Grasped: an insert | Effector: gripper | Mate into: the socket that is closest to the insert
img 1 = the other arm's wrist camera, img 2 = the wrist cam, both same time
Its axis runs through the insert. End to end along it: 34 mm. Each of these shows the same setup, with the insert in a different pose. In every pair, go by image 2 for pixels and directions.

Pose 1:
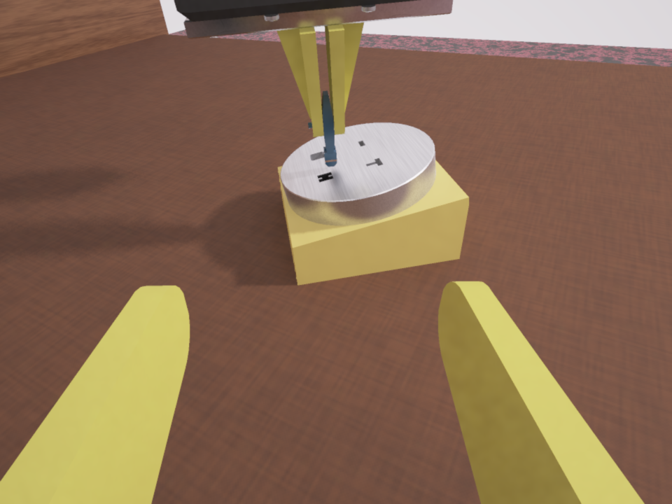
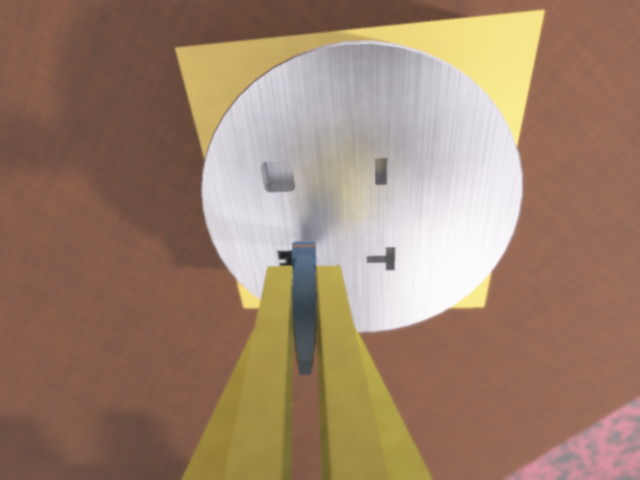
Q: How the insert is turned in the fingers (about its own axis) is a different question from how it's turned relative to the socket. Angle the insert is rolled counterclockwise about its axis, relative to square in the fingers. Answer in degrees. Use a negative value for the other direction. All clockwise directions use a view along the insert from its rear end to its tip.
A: 0
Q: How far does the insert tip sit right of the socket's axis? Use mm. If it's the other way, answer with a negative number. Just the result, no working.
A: 2
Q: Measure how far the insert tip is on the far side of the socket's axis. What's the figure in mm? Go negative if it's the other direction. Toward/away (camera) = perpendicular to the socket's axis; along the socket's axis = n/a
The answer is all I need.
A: -7
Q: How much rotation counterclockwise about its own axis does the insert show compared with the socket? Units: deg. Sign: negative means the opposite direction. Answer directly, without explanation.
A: -6
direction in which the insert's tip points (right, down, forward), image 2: [-0.04, -0.59, 0.81]
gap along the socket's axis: 2 mm

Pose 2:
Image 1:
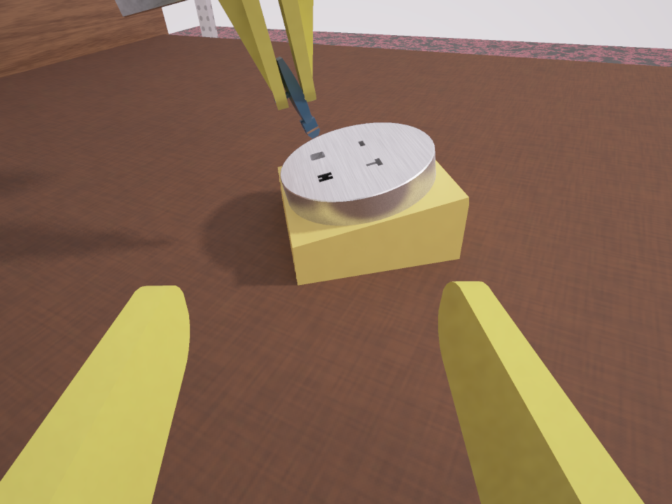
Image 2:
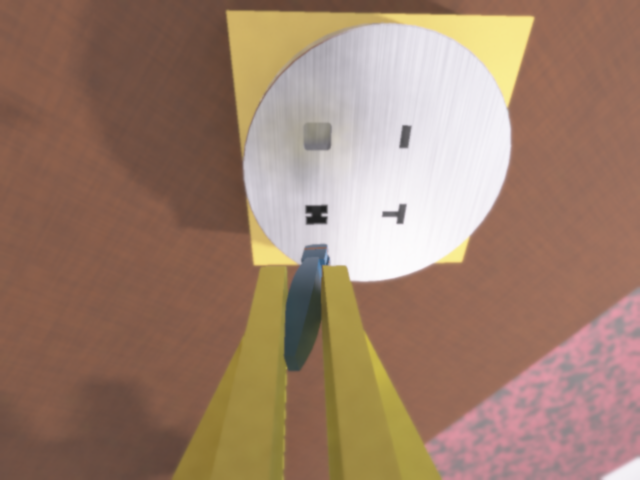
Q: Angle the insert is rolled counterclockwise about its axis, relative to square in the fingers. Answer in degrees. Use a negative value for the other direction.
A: 10
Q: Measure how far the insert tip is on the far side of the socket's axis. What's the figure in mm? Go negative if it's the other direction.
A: -1
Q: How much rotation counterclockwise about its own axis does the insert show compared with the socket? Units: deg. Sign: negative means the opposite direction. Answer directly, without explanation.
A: 10
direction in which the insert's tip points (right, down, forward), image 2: [0.13, -0.54, 0.83]
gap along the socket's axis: 20 mm

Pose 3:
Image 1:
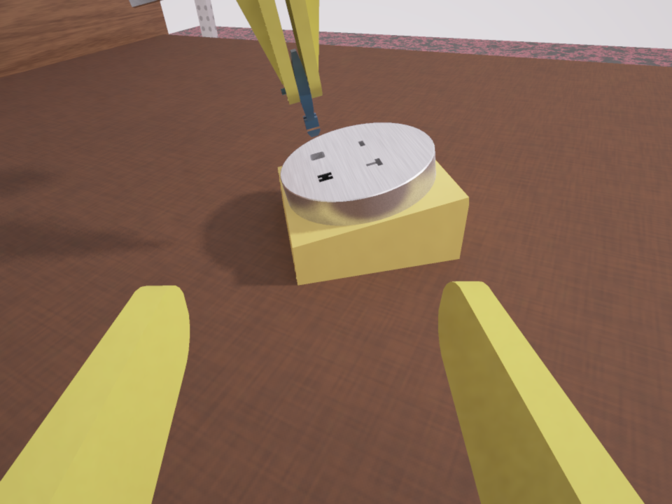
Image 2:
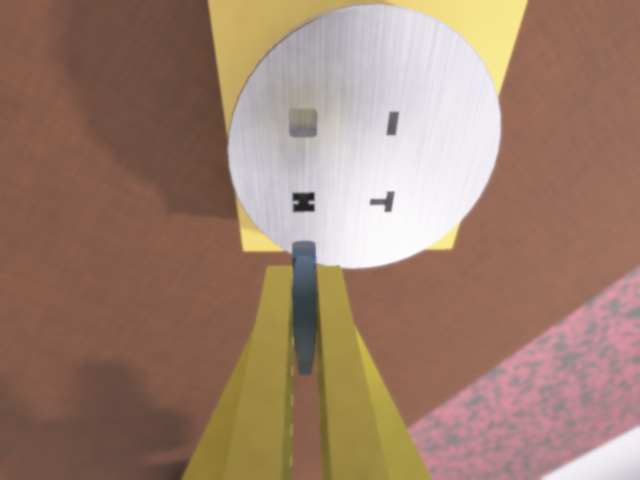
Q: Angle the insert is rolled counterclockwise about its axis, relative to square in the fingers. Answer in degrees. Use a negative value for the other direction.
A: 0
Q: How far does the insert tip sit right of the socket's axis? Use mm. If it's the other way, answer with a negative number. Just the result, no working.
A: 0
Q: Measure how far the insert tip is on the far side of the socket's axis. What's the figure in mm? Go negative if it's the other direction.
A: 0
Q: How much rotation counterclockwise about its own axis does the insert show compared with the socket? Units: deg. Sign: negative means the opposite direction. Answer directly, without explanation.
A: 0
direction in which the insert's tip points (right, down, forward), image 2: [-0.04, -0.59, 0.81]
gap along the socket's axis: 21 mm
